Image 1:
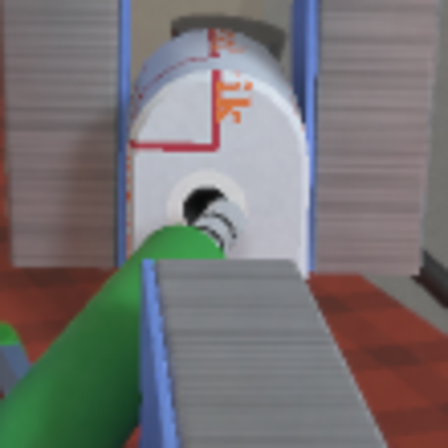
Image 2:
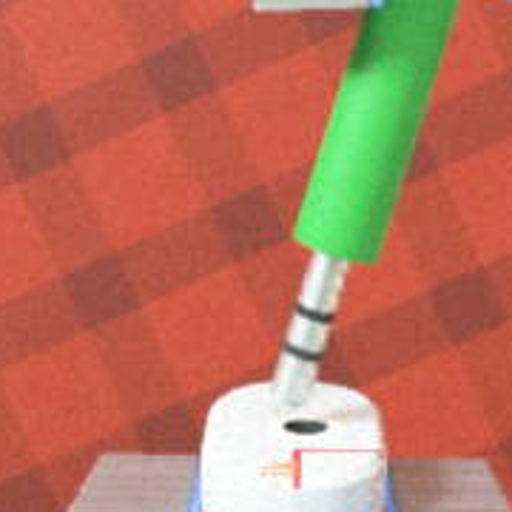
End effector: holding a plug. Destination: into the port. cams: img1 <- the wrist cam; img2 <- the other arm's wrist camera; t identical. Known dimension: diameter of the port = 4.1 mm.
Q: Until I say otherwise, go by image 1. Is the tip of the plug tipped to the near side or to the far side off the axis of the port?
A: far side
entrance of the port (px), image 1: (206, 210)
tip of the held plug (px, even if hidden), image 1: (226, 218)
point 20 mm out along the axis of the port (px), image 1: (214, 296)
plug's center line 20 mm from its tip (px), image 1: (160, 301)
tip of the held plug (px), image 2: (287, 399)
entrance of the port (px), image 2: (305, 427)
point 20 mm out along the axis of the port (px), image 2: (309, 200)
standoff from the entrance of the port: 2.5 mm
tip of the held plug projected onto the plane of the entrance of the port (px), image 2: (286, 427)
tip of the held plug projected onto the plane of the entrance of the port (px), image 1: (225, 208)

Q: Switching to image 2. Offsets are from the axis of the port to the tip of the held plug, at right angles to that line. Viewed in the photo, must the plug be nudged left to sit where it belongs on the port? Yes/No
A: No

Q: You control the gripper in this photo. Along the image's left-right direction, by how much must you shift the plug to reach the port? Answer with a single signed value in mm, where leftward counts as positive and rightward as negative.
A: -1.6 mm
